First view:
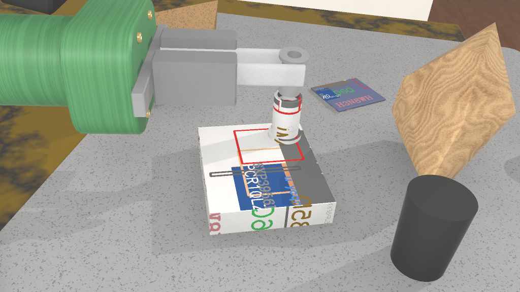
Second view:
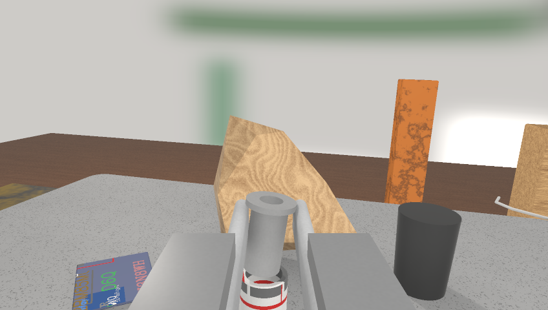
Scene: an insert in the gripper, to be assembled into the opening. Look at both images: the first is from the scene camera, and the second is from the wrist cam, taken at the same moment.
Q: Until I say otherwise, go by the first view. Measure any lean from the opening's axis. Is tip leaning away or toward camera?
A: away

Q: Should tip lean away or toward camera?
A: toward

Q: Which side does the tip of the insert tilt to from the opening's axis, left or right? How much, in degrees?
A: 2° left

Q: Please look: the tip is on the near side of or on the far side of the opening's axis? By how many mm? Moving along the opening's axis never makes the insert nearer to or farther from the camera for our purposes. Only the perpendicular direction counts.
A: 1 mm to the far side

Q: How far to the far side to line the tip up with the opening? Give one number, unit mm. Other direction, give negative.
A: -1

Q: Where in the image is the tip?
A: (289, 91)

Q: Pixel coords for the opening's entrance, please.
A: (288, 95)

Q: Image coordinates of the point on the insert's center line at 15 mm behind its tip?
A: (292, 69)

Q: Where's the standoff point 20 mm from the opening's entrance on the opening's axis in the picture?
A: (291, 64)

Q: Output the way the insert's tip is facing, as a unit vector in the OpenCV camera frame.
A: [-0.08, 0.74, 0.67]

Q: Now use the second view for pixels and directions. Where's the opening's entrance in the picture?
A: (264, 273)

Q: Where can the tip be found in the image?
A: (261, 267)

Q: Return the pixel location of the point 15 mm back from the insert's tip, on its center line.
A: (267, 227)

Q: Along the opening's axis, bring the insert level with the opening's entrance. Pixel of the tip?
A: (261, 272)

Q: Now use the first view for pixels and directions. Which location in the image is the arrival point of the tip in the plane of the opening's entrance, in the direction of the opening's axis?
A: (288, 94)
